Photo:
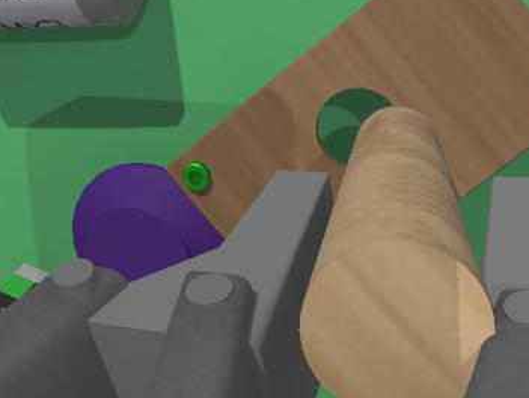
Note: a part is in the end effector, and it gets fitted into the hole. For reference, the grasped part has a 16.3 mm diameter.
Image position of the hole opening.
(359, 130)

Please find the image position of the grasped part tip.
(397, 148)

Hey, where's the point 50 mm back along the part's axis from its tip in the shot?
(396, 209)

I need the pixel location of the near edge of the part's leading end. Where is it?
(409, 107)

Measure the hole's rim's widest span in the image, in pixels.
88 px

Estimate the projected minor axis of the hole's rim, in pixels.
83 px

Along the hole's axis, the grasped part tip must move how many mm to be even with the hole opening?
11.7 mm

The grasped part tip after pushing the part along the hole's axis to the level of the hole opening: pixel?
(400, 131)

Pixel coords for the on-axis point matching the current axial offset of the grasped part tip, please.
(352, 146)

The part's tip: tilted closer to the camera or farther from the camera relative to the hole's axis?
Farther

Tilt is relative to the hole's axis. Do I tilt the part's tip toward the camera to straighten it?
Yes.

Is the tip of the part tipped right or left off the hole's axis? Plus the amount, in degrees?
Left, 1.1°

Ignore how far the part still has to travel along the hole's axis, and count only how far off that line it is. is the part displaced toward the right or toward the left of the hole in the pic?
toward the right

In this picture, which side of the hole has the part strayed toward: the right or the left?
It has strayed toward the right.

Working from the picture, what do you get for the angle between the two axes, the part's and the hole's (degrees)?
8.0°
